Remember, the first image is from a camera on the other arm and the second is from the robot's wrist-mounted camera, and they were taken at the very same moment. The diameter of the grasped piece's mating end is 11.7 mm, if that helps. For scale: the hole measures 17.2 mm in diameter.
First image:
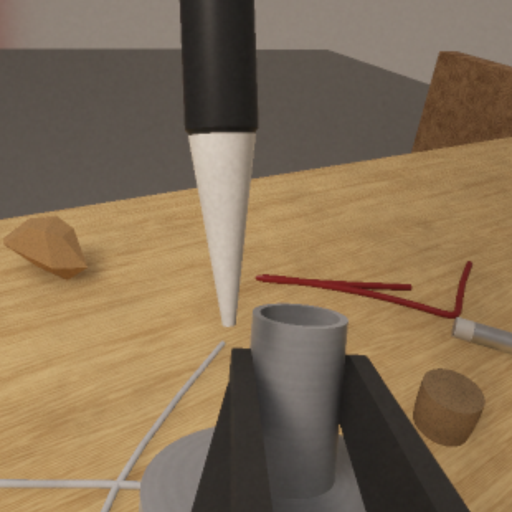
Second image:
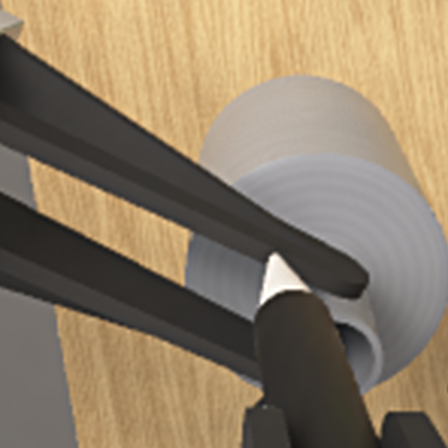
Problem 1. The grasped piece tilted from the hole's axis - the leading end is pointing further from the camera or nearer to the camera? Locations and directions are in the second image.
Further
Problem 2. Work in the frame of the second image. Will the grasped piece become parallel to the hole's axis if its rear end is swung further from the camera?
Yes
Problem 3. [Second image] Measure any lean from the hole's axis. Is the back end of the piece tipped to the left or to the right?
right
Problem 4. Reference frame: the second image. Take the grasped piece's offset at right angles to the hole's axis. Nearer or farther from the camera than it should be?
nearer
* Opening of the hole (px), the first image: (300, 314)
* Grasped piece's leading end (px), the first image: (229, 324)
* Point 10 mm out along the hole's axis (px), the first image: (303, 268)
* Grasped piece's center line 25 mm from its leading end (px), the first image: (223, 183)
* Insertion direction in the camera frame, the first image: [-0.07, 1.00, 0.05]
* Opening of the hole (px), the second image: (331, 360)
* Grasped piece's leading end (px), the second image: (275, 260)
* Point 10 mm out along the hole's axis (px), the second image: (336, 386)
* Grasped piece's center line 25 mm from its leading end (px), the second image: (287, 306)
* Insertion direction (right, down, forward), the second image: [-0.01, -0.29, 0.96]
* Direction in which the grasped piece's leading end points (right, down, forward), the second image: [-0.06, -0.20, 0.98]
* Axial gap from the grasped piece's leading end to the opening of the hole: 0.0025 m
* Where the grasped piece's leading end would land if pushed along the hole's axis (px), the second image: (274, 255)
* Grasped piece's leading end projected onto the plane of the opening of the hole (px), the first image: (228, 338)
